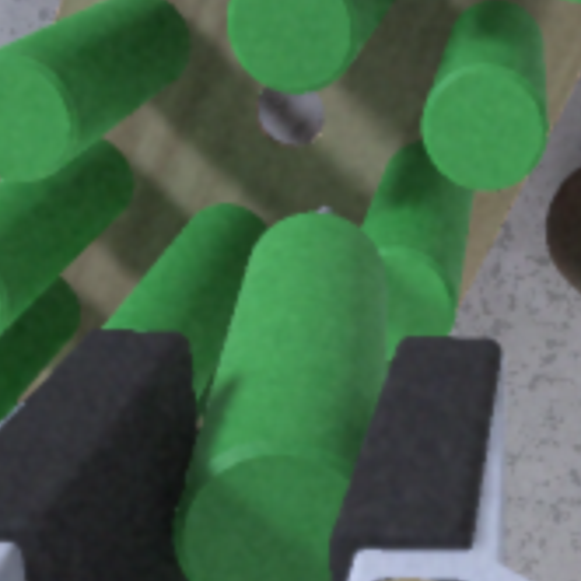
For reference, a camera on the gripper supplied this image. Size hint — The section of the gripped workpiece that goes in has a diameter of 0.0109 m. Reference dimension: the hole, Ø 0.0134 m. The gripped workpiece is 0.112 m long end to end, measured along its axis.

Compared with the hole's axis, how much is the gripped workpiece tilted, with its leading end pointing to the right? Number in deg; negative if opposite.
-5.2

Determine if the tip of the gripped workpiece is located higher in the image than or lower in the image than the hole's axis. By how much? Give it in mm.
Lower, 3.2 mm

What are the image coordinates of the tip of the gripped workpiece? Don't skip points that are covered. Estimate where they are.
(326, 212)

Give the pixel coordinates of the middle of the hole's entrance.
(289, 113)

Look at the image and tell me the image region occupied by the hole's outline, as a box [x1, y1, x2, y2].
[254, 78, 324, 148]

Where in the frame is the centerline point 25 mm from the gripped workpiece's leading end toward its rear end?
(320, 257)

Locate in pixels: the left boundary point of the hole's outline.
(254, 114)

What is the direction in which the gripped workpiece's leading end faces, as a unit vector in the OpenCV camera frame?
[-0.12, -0.41, 0.90]

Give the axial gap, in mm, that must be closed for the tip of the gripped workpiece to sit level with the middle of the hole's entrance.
Can't tell exactly from nearly end-on: about 44 to 74 mm. A look from the side would settle it.

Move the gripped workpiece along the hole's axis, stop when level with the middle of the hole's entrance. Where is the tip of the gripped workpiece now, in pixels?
(368, 129)
